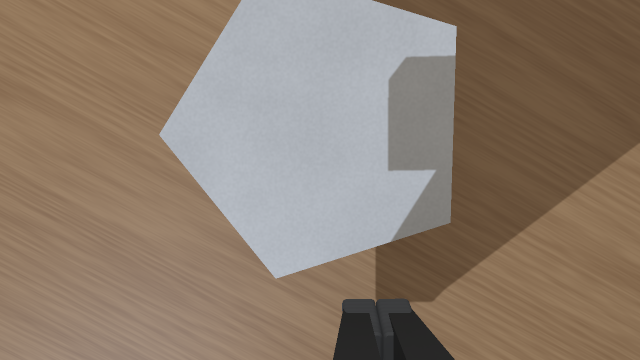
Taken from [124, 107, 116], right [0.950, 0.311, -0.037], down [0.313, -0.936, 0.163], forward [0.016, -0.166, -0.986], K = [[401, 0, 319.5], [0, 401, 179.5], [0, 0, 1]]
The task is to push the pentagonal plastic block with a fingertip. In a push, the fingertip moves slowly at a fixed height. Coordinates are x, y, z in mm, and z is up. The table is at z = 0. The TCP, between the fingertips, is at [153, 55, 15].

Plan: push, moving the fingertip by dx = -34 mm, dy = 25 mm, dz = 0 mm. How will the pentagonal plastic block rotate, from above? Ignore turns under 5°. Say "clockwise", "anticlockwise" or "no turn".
clockwise
